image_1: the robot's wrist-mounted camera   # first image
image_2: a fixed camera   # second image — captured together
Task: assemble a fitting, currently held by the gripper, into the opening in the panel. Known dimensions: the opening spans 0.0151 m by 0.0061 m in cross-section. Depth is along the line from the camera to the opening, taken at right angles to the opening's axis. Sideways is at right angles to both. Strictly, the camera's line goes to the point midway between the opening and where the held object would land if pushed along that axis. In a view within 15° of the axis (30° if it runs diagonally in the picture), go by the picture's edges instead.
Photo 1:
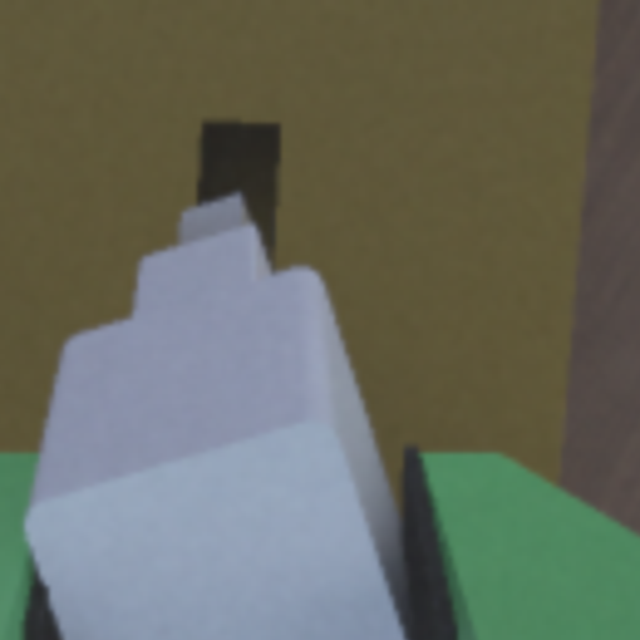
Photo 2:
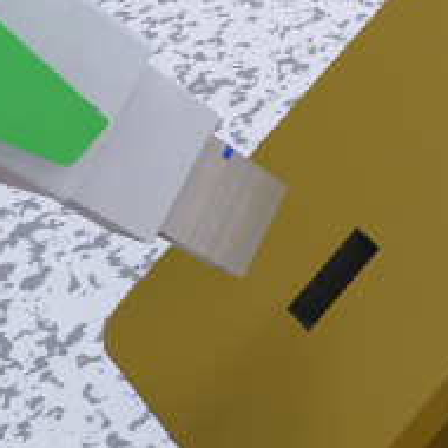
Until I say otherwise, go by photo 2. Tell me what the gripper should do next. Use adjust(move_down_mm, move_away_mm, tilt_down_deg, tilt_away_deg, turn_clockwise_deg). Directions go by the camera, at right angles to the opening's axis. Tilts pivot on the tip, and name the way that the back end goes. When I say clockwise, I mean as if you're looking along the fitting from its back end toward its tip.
adjust(-0.1, 0.4, 0, 0, 21)
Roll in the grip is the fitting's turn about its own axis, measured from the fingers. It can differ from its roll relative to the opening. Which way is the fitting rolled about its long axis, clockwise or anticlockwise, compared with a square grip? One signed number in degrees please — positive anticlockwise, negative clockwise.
18
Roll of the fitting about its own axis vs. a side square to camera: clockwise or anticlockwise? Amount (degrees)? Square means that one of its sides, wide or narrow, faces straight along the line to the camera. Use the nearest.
anticlockwise, 12°
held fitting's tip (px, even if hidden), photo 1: (240, 288)
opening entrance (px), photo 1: (236, 218)
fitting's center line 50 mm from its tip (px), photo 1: (239, 583)
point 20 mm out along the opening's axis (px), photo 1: (235, 296)
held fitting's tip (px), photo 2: (255, 229)
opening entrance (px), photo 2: (333, 278)
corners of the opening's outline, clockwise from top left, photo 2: (357, 226), (380, 248), (308, 332), (286, 308)
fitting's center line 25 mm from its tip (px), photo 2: (122, 144)
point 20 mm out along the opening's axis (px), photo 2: (244, 222)
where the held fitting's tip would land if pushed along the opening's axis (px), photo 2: (334, 280)
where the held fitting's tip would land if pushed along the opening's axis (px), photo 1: (241, 218)
